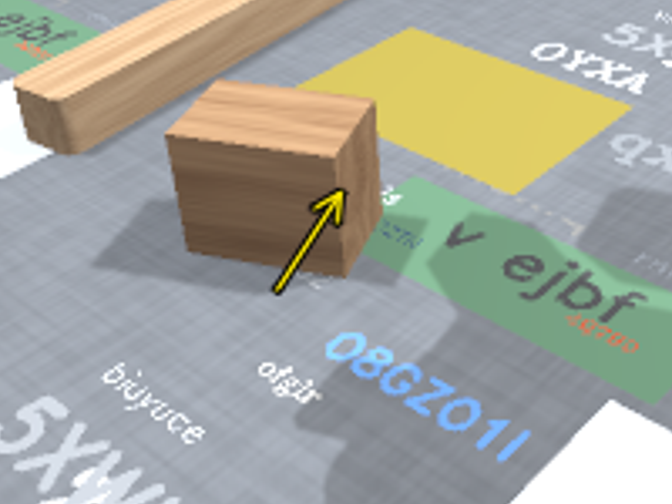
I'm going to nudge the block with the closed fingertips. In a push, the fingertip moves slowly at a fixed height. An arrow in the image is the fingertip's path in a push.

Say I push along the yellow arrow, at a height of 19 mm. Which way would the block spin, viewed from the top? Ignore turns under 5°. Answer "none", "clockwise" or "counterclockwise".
counterclockwise
